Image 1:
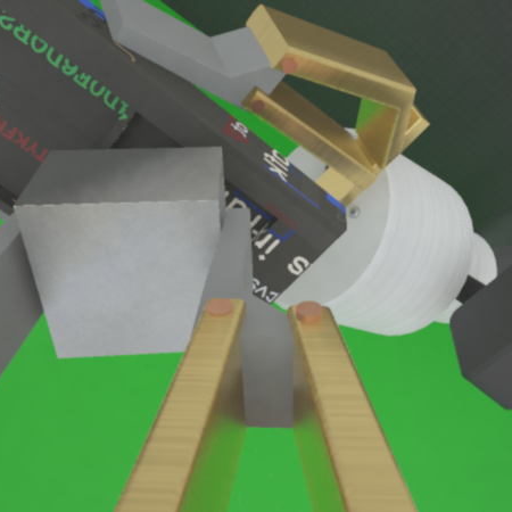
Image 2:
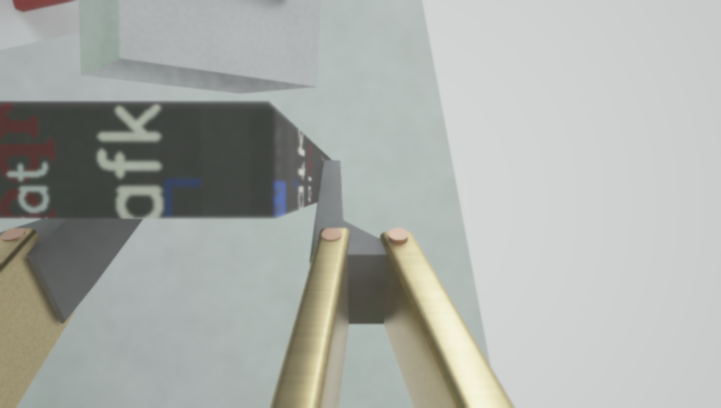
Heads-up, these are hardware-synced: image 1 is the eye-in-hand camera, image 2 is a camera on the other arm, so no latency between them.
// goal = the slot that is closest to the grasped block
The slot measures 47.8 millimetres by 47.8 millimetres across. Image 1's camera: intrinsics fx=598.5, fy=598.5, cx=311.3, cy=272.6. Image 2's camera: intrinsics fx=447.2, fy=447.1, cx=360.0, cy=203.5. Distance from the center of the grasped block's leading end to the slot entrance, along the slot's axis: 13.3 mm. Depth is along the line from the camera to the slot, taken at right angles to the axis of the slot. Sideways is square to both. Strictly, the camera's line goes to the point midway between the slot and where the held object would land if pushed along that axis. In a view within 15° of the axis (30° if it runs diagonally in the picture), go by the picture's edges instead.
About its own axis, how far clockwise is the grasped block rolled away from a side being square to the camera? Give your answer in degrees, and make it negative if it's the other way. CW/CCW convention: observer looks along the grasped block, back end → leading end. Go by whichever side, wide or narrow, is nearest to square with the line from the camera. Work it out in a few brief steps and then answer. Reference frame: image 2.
Across its leading end, its midline runs from (97, 68) to (273, 90)
Square to the camera, that would run from (97, 71) to (282, 89)
So it's rolled about 20° anticlockwise
So: -20
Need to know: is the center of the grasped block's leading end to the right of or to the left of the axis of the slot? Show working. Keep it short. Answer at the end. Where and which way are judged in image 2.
Leading end at (196, 80), slot at (160, 134)
Gap along the axis ≈ 13.3 mm
Pushed straight in, it lands at (197, 137)
Its miss has a component of 36.5 px to the right
Scale that way ≈ 4.64 px/mm
Offset = 36.5 / 4.64 = 7.9 mm
So: Right
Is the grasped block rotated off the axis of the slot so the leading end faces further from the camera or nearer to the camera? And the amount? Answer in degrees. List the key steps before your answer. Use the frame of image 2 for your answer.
Leading end at (196, 80)
10 mm back along its center line: (196, 37)
If it were straight, that would be at (195, 38)
The difference has a component of 1.6 px nearer to the camera
At about 1.31 px/mm, that's 1.6 / 1.31 = 1.2 mm
Its back end leans asin(1.2 / 10) = 7° that way, so its leading end points further from the camera
So: Further, 7 degrees
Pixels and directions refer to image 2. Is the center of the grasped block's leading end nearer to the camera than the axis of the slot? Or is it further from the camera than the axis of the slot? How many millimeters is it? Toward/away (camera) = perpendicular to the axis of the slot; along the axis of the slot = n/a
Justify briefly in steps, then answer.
Image 2: leading end at (196, 80), slot at (160, 134)
Image 1: leading end at (148, 221), slot at (163, 225)
Let g be the gap along the axis, d the offset away from image 2's camera, and s the offset to the right in image 2
s ≈ 7.9 mm
In image 2 it looks 13.0 mm out along the axis: 0.99 g - 0.1 d = 13.0
In image 1 it looks -3.8 mm across the axis (right is positive): -0.98 d - 0.18 s = -3.8
Solving: g = 13.4 mm, d = 2.4 mm
So: Further, 2.4 mm
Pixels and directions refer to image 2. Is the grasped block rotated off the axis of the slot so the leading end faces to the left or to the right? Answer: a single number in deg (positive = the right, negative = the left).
-1
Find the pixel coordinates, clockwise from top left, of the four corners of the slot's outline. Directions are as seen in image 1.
(136, 111), (278, 218), (185, 318), (50, 232)
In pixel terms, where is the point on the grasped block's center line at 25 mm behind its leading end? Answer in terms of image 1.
(134, 274)
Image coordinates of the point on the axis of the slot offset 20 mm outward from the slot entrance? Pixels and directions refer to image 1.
(145, 261)
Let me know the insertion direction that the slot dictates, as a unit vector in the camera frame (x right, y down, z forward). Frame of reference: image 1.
[0.02, -0.54, 0.84]
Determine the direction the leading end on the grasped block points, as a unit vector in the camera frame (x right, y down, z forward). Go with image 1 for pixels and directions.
[-0.10, -0.56, 0.82]
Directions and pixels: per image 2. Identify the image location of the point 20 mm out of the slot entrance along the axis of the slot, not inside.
(158, 45)
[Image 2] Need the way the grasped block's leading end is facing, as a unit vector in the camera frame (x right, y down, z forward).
[-0.06, 0.99, 0.14]
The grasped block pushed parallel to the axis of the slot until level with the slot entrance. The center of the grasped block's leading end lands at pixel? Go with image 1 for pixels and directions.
(160, 200)
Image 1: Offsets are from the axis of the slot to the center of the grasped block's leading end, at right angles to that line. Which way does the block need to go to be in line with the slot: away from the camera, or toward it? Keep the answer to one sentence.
It needs to go away from the camera.
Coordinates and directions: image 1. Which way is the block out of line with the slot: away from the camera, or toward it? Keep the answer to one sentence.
It is out of line toward the camera.
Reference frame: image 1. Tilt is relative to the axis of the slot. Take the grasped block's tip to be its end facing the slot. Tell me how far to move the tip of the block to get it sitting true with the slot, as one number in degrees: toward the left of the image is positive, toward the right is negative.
-7°
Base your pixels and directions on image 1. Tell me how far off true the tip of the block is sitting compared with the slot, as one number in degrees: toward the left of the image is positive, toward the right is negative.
7°
